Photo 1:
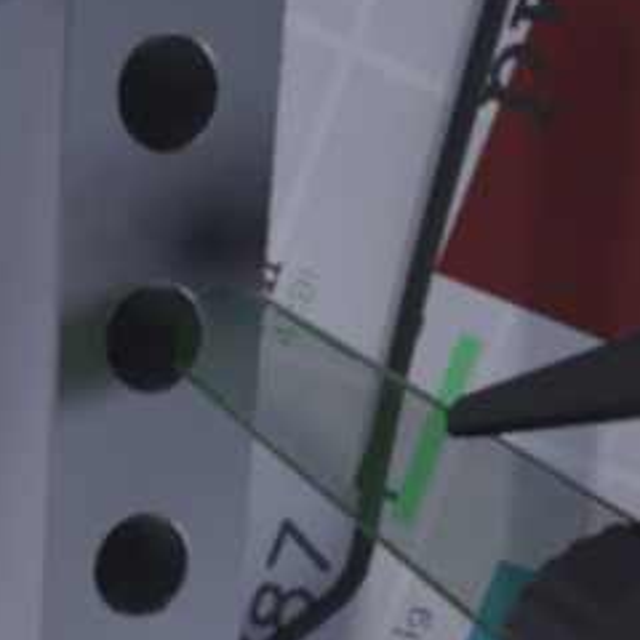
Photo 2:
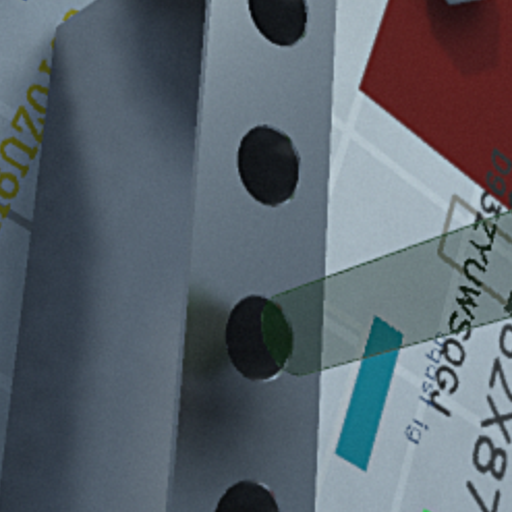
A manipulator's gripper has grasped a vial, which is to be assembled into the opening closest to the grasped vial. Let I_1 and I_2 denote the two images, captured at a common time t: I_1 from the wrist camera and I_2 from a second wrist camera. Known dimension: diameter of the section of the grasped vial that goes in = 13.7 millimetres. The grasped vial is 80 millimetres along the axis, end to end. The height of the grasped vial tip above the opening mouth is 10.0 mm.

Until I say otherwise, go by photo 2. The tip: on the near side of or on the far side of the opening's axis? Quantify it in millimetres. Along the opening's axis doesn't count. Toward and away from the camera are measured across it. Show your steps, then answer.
Photo 2: tip at (285, 336), opening at (260, 337)
Photo 1: tip at (223, 337), opening at (156, 338)
Let g be the gap along the axis, d the offset away from photo 2's camera, and s the offset downward in photo 2
s ≈ -0.2 mm
In photo 2 it looks 4.1 mm out along the axis: 0.64 g + 0.77 d = 4.1
In photo 1 it looks 8.0 mm out along the axis: 0.54 g - 0.82 d - 0.18 s = 8.0
Solving: g = 10.1 mm, d = -3.1 mm
=> 3.1 mm to the near side

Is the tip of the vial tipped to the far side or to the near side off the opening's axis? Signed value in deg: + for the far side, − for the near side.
-13
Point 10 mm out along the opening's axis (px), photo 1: (201, 340)
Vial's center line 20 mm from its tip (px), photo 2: (392, 301)
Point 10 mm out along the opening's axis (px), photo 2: (299, 336)
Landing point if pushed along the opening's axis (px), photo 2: (246, 337)
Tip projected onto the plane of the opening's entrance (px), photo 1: (176, 335)
